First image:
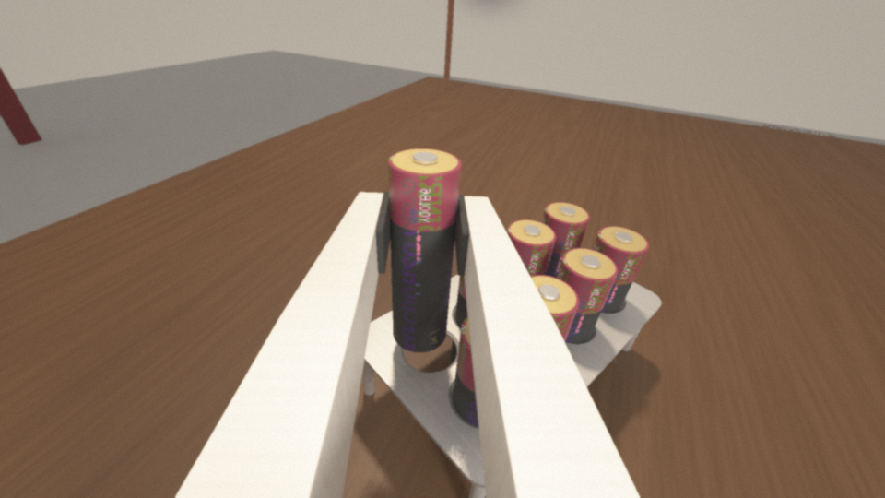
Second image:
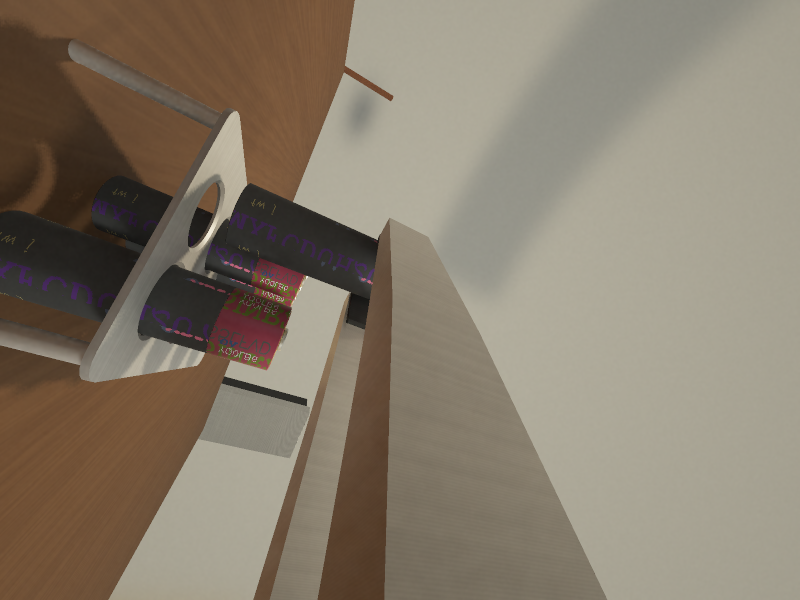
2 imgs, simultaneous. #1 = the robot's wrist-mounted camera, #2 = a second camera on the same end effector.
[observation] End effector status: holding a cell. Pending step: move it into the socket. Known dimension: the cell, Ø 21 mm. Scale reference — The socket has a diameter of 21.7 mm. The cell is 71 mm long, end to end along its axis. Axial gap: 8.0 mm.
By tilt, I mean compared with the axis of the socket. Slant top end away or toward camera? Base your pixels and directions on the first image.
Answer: toward
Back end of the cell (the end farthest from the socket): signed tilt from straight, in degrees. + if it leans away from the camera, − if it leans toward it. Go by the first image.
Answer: 1.7°
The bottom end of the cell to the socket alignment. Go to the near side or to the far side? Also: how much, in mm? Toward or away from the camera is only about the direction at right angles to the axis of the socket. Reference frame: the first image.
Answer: 1.0 mm to the near side
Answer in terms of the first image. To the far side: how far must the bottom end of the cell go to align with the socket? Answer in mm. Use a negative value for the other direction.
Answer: -1.0
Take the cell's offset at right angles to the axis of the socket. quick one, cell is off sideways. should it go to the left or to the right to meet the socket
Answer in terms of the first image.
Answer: to the right
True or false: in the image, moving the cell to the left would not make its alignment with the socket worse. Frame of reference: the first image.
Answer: False
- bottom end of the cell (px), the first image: [419, 332]
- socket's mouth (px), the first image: [430, 348]
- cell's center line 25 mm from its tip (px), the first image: [421, 282]
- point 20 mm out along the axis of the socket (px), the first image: [432, 312]
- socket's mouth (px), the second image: [207, 217]
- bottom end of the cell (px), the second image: [238, 214]
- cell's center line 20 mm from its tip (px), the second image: [301, 240]
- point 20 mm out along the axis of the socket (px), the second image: [272, 243]
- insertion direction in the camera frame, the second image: [-0.88, -0.36, -0.31]
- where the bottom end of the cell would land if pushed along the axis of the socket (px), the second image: [211, 202]
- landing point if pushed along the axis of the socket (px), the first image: [419, 345]
